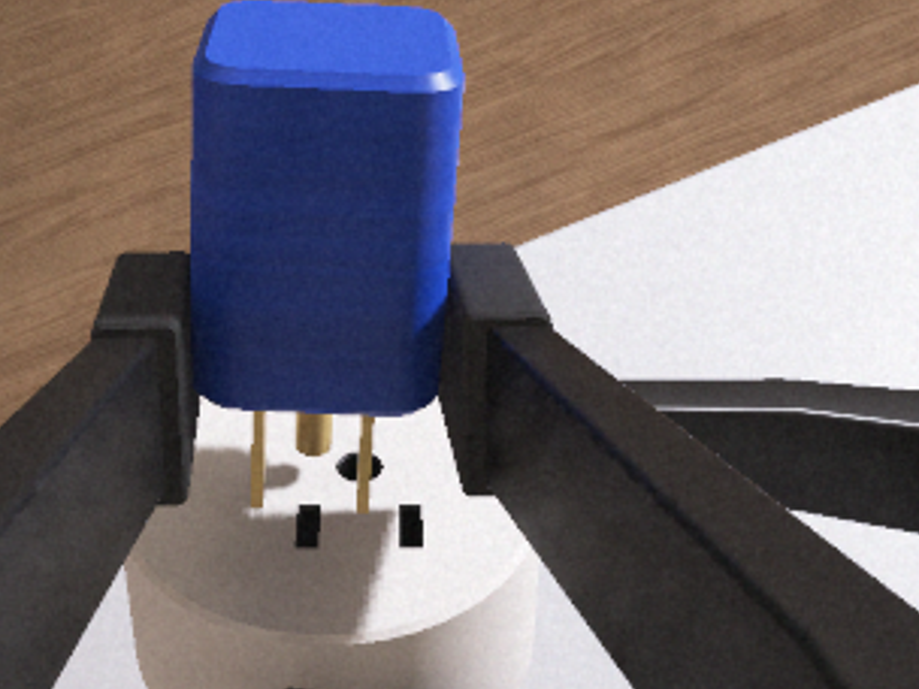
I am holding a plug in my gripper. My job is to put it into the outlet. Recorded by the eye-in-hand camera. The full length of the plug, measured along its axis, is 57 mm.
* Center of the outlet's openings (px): [359, 497]
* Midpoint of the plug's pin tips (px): [311, 474]
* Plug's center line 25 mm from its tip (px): [318, 295]
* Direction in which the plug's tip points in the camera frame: [-0.03, 0.91, 0.41]
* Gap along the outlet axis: 4.2 mm
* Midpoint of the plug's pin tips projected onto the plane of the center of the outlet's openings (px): [312, 499]
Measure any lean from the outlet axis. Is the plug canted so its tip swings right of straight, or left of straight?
Left
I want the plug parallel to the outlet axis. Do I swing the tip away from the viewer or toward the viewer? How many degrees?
Away, 8 deg
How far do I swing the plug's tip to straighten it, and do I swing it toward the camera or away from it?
8°, away from the camera
